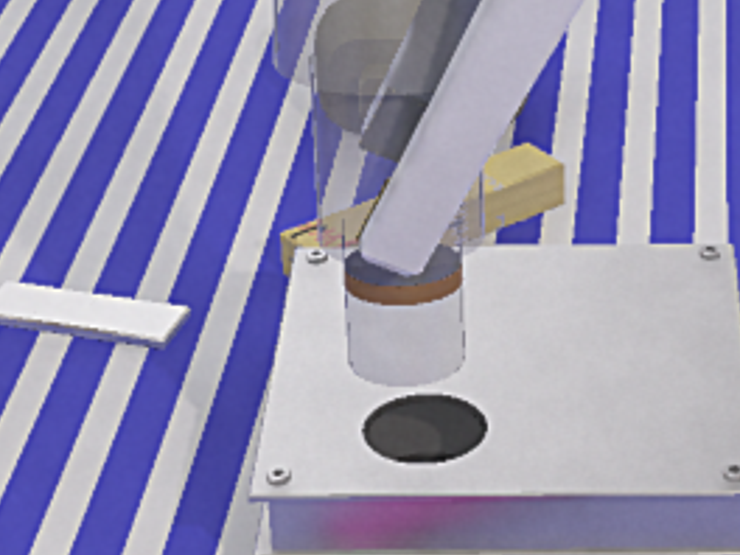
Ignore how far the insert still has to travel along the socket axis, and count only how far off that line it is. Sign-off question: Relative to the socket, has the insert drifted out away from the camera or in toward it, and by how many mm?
In toward the camera, 8.3 mm
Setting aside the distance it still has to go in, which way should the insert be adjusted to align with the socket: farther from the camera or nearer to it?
Farther
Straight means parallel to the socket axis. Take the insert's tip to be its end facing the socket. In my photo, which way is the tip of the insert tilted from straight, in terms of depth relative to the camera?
Toward the camera
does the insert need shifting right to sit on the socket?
yes
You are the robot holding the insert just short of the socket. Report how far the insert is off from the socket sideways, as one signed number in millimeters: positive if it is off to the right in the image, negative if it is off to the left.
-2.9 mm
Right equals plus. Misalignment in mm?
-2.9 mm
